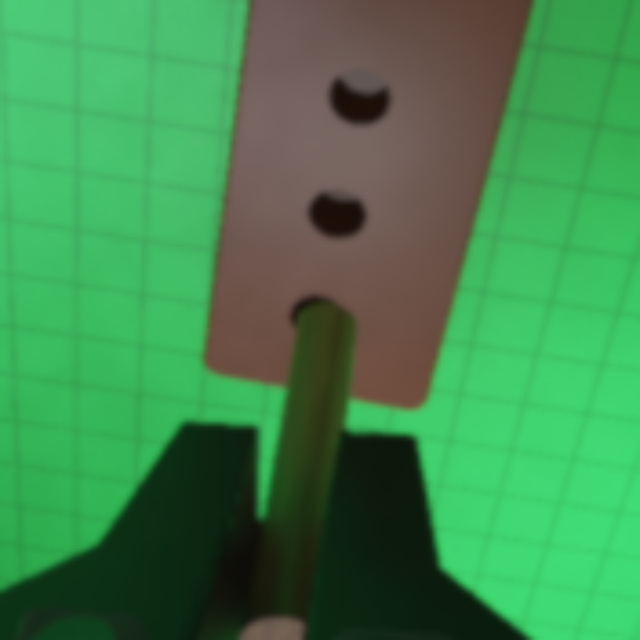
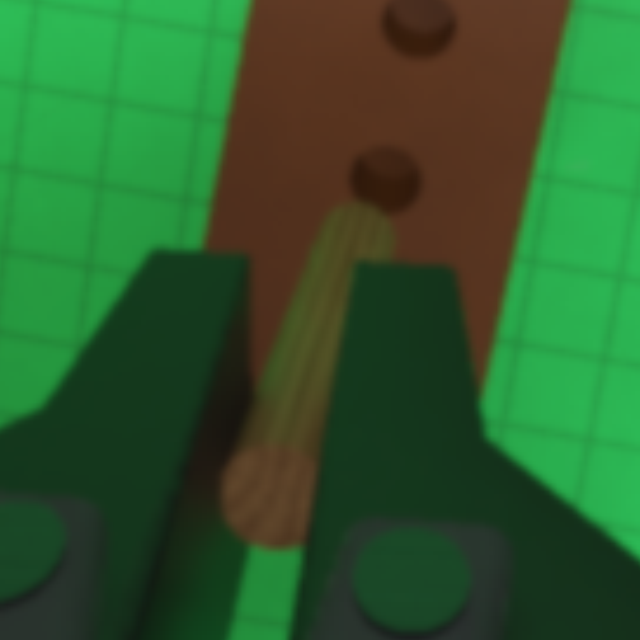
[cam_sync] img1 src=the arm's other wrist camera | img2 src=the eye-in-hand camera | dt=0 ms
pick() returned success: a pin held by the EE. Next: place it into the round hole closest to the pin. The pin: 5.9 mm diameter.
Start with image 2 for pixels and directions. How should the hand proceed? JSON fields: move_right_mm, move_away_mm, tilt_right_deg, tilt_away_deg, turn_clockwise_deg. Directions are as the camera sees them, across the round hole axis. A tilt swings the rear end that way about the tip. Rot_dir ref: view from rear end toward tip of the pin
{"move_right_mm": 1.3, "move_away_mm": 2.1, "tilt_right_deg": 2, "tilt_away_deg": 2, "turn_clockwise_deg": 0}
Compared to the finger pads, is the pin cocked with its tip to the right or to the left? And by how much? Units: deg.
Right, 2 degrees
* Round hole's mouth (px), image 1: [337, 214]
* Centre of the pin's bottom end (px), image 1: [327, 325]
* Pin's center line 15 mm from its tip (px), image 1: [309, 451]
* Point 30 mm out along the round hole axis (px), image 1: [294, 417]
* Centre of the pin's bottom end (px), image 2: [357, 239]
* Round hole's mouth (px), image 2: [385, 180]
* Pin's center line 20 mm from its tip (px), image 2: [312, 380]
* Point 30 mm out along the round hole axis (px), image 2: [345, 376]
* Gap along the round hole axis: 15.8 mm
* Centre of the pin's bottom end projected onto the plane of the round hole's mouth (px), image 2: [376, 155]
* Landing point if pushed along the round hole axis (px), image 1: [345, 231]
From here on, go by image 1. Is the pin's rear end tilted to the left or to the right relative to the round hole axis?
Right
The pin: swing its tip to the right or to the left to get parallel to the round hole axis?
Right
